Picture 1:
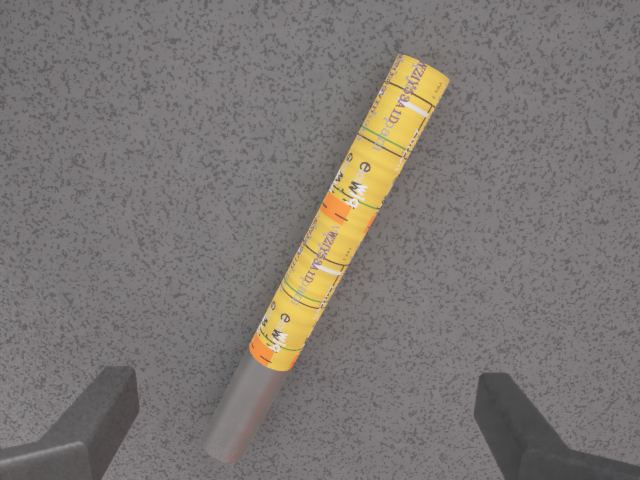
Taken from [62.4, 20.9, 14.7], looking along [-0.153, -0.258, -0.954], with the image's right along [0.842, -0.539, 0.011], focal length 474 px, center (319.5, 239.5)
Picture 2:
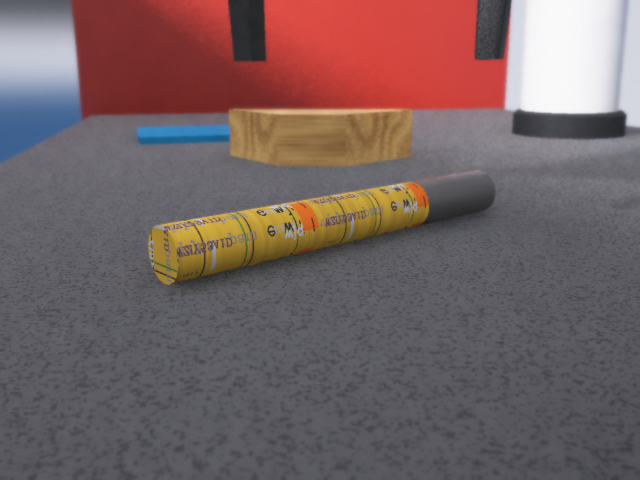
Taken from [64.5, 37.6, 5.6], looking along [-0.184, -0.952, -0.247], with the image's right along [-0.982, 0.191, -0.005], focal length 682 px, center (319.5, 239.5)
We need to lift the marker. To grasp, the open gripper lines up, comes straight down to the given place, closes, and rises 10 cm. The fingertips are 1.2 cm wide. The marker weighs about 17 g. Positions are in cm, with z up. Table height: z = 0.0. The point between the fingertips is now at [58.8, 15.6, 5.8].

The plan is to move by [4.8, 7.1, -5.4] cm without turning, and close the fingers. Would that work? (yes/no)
no
